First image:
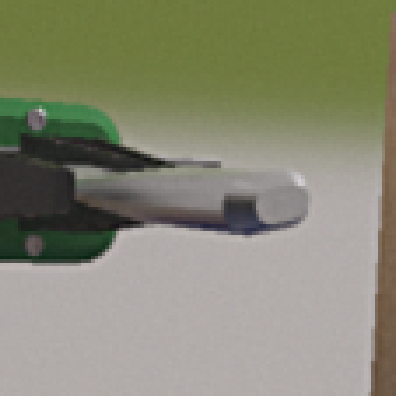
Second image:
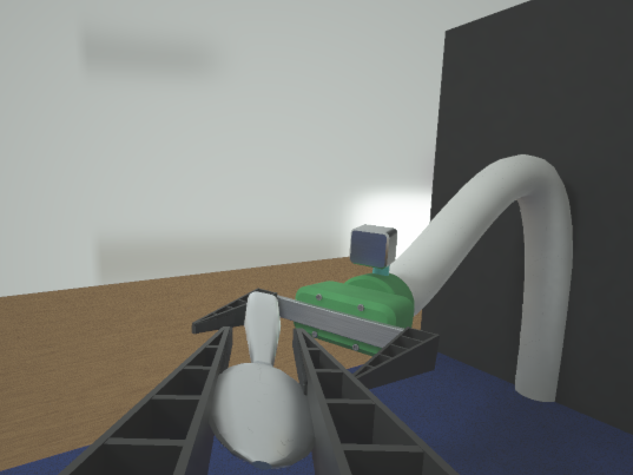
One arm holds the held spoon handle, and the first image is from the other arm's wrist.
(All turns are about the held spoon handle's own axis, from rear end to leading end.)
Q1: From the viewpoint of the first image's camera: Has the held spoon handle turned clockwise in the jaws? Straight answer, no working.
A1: No
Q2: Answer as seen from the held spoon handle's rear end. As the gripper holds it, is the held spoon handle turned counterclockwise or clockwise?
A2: Clockwise
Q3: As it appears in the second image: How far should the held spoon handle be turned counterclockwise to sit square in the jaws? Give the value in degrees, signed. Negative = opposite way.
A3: +11.1
